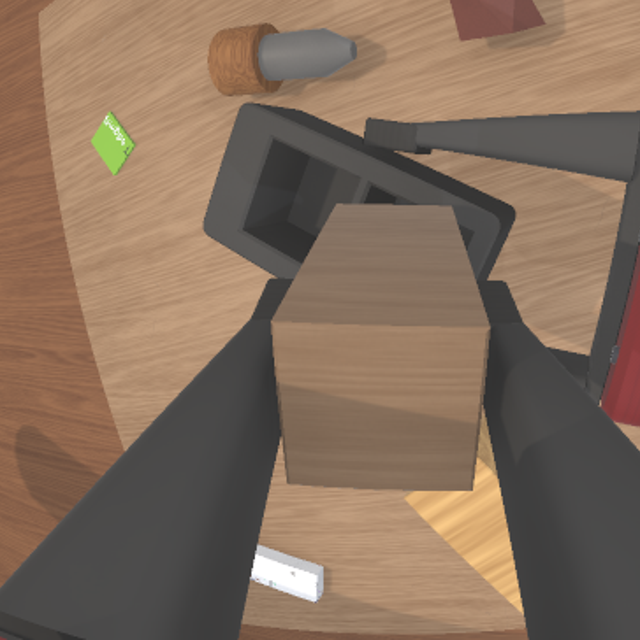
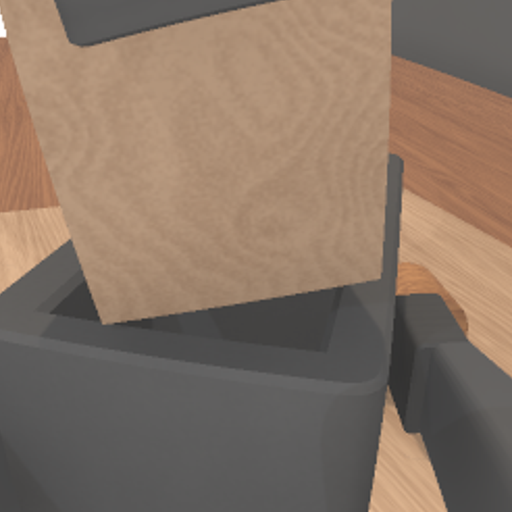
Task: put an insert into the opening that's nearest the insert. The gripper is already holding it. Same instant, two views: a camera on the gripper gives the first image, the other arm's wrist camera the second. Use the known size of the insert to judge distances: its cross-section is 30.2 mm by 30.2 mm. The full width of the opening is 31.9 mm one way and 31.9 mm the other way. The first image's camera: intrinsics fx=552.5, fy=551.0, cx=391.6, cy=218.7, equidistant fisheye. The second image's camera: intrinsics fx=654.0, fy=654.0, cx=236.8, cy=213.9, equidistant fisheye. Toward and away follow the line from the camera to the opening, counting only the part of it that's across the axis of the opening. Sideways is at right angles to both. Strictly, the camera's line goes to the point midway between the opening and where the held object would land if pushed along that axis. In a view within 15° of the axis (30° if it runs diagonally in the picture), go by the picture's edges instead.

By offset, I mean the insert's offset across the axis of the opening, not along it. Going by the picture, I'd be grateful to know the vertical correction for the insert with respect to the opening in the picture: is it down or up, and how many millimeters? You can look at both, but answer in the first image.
Down, 1 mm
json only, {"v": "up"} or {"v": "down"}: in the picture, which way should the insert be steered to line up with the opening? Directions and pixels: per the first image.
{"v": "down"}
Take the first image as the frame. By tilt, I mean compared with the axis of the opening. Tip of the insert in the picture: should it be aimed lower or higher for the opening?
lower
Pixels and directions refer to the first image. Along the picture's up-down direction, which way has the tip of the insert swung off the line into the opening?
Upward
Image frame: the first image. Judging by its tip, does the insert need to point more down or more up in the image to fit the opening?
down
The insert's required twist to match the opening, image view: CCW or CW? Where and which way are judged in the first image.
CW
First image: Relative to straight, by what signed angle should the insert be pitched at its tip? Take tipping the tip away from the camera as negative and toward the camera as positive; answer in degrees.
+13°
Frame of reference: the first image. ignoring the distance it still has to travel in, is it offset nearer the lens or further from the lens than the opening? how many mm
nearer the lens, 2 mm
